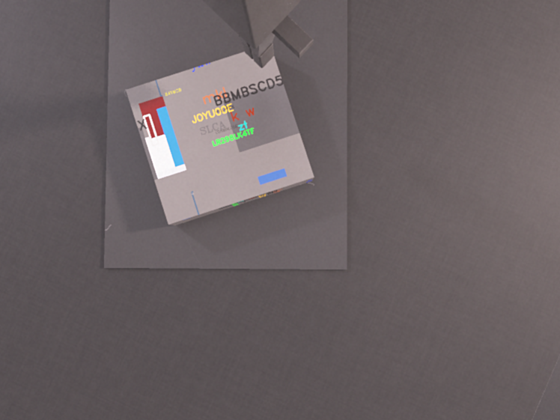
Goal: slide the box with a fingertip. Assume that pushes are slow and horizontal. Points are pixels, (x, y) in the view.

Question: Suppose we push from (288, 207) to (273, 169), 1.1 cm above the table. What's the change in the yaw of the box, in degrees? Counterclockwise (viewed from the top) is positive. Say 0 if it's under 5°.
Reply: 11

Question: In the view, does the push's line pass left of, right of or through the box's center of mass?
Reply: Right of it

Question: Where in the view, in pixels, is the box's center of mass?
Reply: (221, 136)
